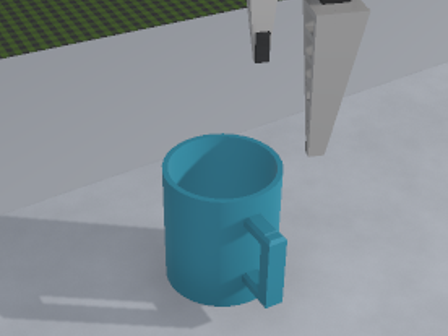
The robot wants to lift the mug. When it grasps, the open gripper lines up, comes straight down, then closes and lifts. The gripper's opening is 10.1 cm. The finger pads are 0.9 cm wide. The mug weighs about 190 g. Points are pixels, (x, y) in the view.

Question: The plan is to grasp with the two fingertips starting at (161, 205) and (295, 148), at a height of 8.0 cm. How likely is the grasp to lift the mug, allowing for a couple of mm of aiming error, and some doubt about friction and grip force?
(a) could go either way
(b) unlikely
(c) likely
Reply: a
